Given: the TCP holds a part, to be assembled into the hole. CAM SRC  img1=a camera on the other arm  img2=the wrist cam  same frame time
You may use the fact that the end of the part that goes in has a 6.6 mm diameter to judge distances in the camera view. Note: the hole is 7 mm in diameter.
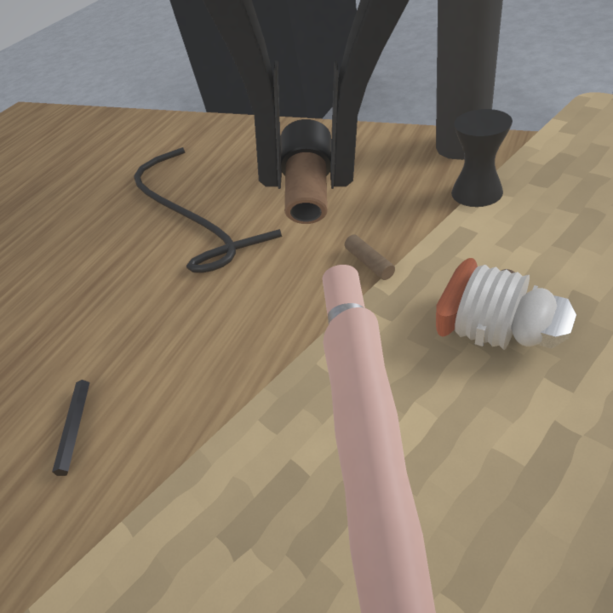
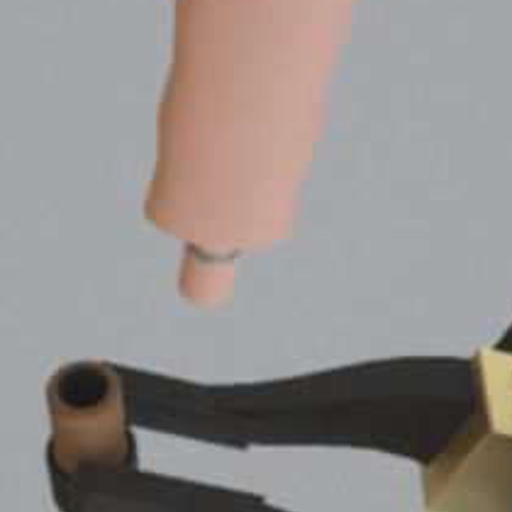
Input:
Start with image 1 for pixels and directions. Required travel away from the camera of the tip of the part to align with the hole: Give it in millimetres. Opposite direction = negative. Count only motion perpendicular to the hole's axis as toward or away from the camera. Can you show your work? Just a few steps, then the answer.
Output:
Image 1: leading end at (340, 275), hole at (305, 212)
Image 2: leading end at (204, 285), hole at (82, 387)
Let g be the gap along the axis, d the offset away from image 1's camera, and s the offset to the right in image 1
s ≈ 6.9 mm
In image 1 it looks 11.5 mm out along the axis: 0.8 g + 0.6 d - 0.02 s = 11.5
In image 2 it looks 16.0 mm across the axis (right is positive): -0.99 d - 0.13 s = 16.0
Solving: g = 27.3 mm, d = -17.1 mm
=> 17.1

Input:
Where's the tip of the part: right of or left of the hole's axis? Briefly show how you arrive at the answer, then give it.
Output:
Leading end at (340, 275), hole at (305, 212)
Gap along the axis ≈ 27.4 mm
Pushed straight in, it lands at (336, 161)
Its miss has a component of 30.7 px right
Scale that way ≈ 4.46 px/mm
Offset = 30.7 / 4.46 = 6.9 mm
=> Right

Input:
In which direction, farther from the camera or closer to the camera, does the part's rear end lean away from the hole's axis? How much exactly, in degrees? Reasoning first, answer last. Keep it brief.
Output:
If it were straight, the part would be seen about 60° from end-on
It's seen about 52° from end-on
Its rear end leans 60 - 52 = 8° closer to the camera, so its leading end points farther from the camera
=> Closer, 8°

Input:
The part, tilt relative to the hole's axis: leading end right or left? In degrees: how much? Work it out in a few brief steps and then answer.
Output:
Leading end at (340, 275)
30 mm back along its center line: (366, 433)
If it were straight, that would be at (346, 442)
The difference has a component of 19.2 px right
At about 6.58 px/mm, that's 19.2 / 6.58 = 2.9 mm
Its rear end leans asin(2.9 / 30) = 6° that way, so its leading end points left
=> Left, 6°

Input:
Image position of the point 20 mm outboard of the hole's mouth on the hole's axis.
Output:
(305, 285)

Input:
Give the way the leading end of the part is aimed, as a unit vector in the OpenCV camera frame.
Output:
[-0.09, -0.81, 0.58]

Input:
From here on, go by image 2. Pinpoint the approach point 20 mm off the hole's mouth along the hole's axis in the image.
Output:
(69, 290)

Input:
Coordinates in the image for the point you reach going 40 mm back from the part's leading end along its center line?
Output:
(255, 47)

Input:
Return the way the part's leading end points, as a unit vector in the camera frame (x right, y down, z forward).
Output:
[-0.17, 0.64, 0.75]

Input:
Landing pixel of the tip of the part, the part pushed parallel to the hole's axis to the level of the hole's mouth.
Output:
(209, 421)
